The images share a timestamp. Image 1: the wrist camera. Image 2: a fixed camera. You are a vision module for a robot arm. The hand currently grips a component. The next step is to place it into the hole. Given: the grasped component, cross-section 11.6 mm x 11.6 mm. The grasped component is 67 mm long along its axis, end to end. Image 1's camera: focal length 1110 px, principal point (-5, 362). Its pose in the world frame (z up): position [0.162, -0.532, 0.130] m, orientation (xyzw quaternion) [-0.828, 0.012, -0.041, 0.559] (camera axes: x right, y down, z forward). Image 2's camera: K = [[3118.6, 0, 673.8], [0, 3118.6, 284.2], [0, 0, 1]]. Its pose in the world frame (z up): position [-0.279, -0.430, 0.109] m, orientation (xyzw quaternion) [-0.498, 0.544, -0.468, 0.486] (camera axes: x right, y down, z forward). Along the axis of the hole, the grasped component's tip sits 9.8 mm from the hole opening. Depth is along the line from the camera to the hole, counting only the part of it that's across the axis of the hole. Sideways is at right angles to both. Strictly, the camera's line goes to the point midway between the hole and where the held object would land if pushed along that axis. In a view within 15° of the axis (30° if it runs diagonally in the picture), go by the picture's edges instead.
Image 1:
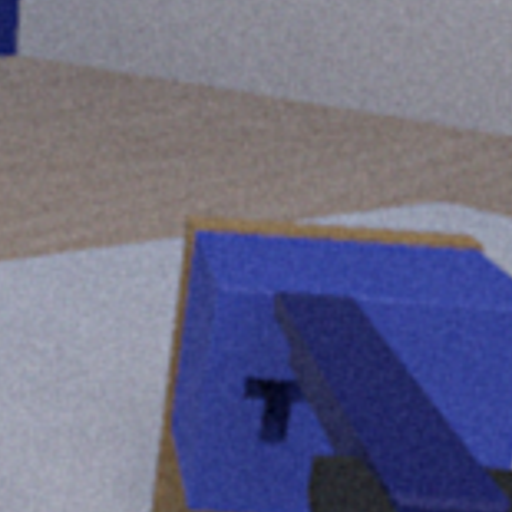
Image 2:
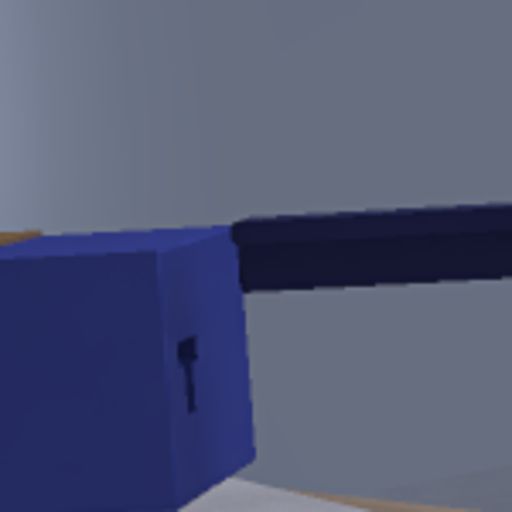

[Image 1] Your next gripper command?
Move the component 10.3 mm to the left and 15.9 mm further from the camera. Then guide it straight in.
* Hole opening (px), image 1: (276, 412)
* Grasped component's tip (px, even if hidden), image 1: (306, 327)
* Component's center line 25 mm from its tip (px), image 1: (344, 390)
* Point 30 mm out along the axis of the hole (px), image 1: (313, 496)
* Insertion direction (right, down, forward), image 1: [0.06, -0.37, 0.93]
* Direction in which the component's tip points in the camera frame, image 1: [0.06, -0.37, 0.93]
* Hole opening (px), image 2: (189, 375)
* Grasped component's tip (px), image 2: (239, 256)
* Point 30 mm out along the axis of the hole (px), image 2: (371, 366)
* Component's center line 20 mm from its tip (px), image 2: (361, 249)
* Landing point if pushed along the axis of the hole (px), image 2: (180, 259)
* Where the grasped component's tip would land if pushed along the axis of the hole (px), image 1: (294, 307)
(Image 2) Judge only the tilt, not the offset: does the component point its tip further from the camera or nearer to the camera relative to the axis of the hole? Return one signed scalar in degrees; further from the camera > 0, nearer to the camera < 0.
0.0
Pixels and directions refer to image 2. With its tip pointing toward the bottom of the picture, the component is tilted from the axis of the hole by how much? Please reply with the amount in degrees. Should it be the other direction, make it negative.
0.0
